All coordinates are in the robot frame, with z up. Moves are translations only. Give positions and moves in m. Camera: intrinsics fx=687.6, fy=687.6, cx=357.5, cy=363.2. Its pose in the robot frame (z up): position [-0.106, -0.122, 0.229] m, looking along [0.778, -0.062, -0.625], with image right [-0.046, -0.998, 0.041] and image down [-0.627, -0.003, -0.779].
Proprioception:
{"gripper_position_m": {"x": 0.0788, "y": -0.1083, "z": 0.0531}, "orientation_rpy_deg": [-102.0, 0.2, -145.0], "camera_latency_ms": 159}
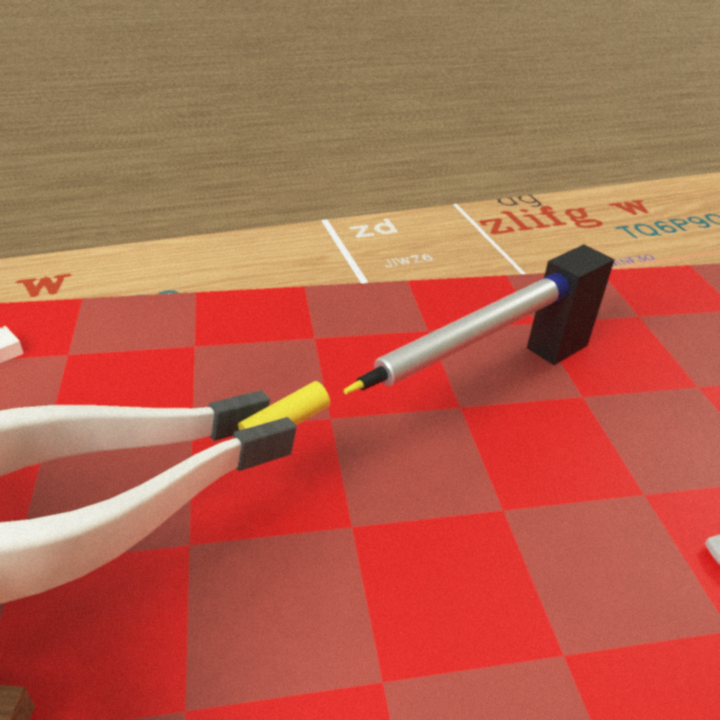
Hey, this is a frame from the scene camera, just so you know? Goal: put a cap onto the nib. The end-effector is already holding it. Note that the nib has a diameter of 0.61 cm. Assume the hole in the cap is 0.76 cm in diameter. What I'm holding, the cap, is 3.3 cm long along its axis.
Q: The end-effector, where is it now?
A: {"x": 0.0788, "y": -0.1083, "z": 0.0531}
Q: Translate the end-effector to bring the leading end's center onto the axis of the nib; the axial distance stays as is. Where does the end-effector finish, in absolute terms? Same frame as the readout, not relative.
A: {"x": 0.0720, "y": -0.1133, "z": 0.0578}
